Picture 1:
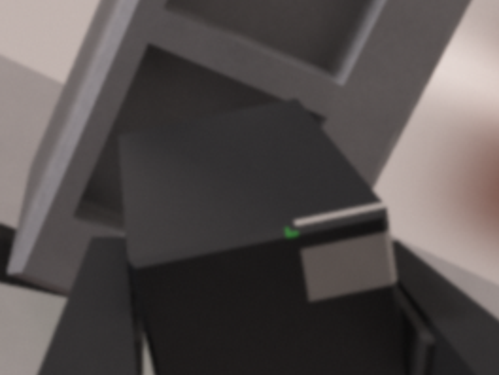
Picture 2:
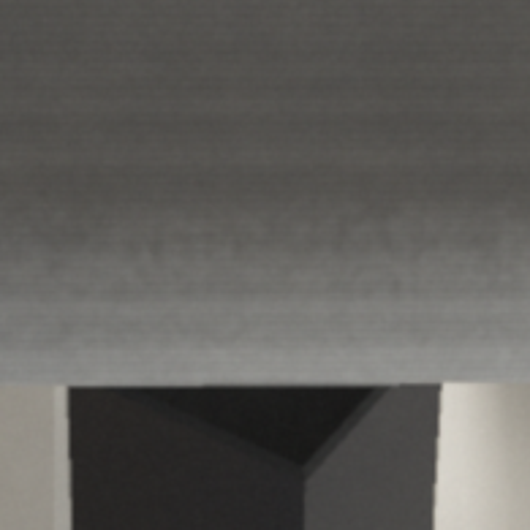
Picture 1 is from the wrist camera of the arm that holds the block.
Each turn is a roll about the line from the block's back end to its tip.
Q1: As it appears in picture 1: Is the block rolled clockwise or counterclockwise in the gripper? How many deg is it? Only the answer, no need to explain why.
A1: Counterclockwise, 13°
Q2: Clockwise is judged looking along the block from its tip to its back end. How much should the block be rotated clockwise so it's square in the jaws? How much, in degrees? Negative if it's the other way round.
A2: -13
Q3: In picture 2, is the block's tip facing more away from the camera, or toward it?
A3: Toward
